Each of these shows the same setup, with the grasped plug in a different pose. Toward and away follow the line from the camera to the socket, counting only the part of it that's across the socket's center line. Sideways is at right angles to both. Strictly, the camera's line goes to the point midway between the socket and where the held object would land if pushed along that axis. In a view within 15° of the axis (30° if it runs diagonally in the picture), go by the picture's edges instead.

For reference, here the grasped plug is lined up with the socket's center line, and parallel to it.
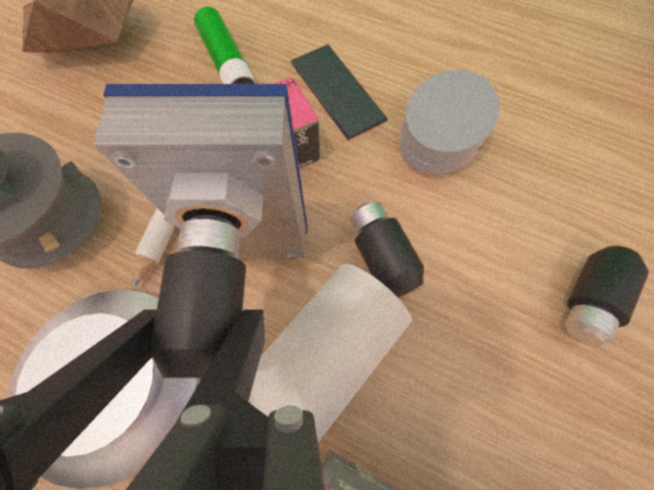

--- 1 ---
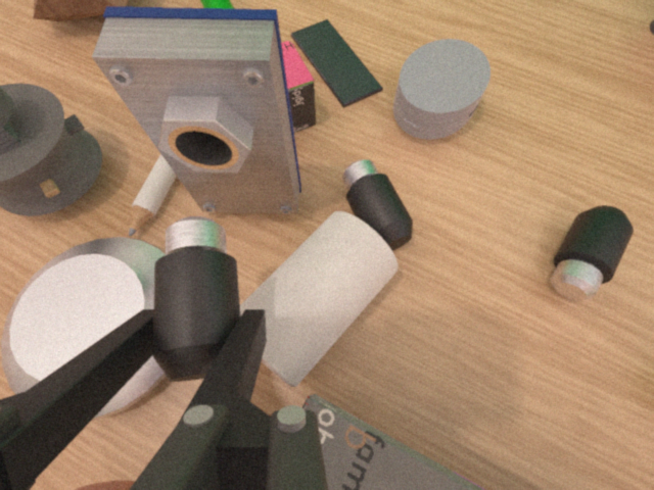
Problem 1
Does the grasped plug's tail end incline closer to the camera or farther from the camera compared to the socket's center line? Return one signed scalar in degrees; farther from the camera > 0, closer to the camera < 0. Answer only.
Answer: -4.5

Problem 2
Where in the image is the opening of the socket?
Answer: (204, 149)
